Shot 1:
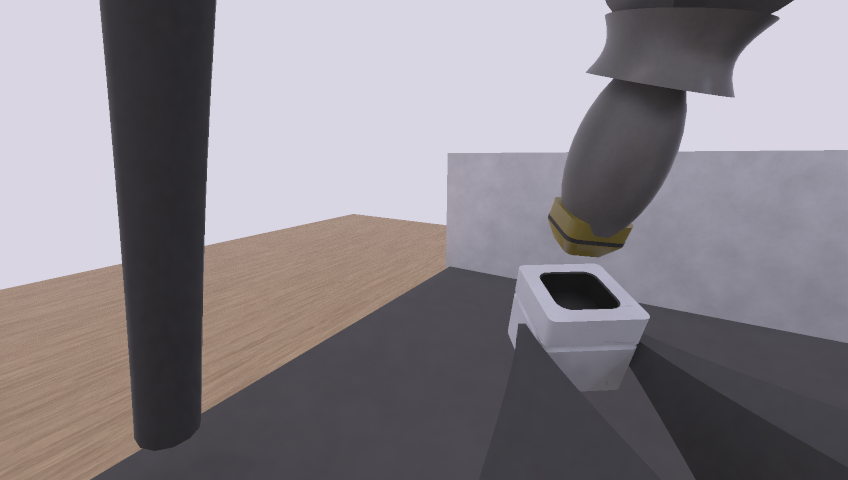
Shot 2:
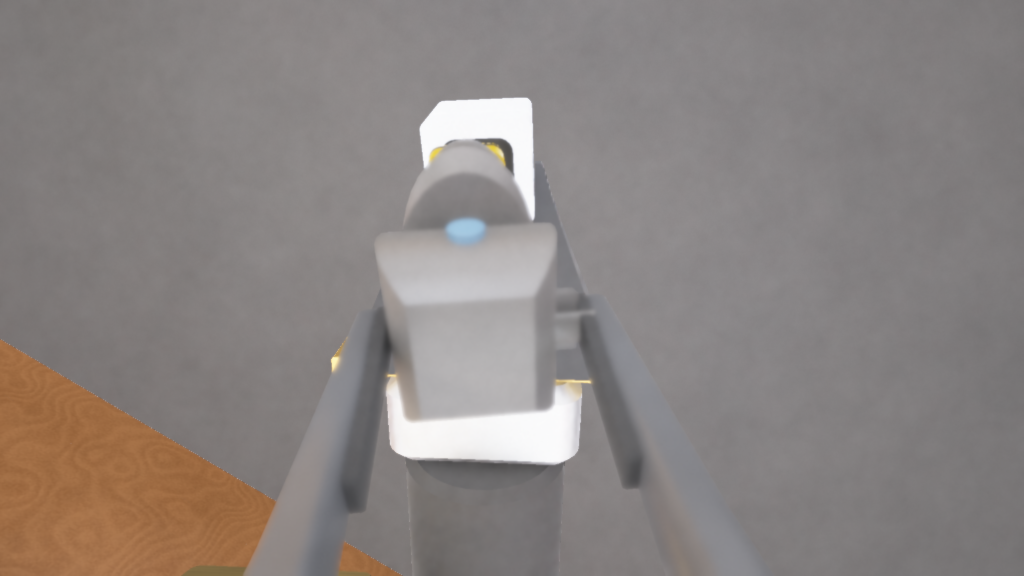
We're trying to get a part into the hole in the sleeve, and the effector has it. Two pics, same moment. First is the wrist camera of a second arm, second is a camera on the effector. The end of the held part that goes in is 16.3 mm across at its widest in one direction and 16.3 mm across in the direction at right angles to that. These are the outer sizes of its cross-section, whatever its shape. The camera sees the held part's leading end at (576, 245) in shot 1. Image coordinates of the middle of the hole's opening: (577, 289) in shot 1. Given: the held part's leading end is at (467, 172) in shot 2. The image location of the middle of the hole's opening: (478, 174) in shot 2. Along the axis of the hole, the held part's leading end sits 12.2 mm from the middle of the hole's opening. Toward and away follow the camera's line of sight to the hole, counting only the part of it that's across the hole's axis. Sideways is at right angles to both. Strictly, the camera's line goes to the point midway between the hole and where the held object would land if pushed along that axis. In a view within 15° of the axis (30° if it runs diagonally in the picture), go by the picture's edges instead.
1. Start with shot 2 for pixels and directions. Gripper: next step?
Swing the part's back end 7 degrees to the left, pivoting on its tip. Move the part 3 mm to the right and 3 mm further from the camera. Then guide it straight in.
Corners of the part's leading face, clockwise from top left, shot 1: (551, 234), (586, 237), (604, 257), (566, 254)
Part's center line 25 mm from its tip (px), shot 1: (614, 159)
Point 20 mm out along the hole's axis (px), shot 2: (470, 200)
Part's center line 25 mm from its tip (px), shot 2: (469, 216)
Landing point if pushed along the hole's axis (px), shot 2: (472, 158)
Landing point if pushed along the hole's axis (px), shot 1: (567, 281)
